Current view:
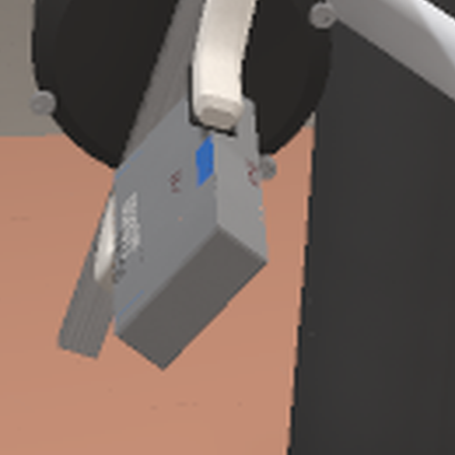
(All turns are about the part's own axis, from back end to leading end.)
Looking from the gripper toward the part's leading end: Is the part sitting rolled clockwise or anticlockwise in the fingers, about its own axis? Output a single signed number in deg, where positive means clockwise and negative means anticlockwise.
-21.2
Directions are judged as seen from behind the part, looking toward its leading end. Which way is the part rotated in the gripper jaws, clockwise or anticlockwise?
anticlockwise
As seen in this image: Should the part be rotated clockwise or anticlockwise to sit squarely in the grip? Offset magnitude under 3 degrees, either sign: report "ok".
anticlockwise
